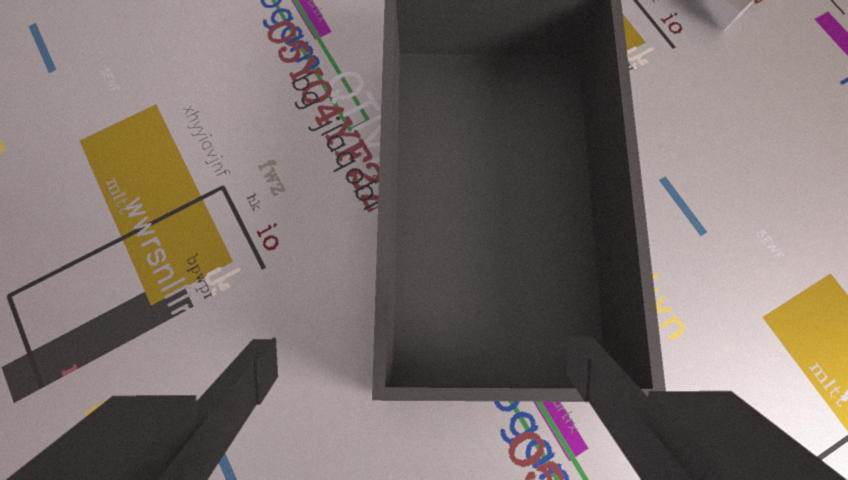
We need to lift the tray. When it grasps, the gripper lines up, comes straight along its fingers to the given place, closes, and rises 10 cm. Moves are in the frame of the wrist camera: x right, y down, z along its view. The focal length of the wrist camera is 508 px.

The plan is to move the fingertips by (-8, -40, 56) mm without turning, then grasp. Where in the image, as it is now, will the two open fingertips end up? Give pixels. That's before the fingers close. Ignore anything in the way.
(298, 216) and (503, 215)

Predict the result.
It's held firmly, and lifts cleanly.
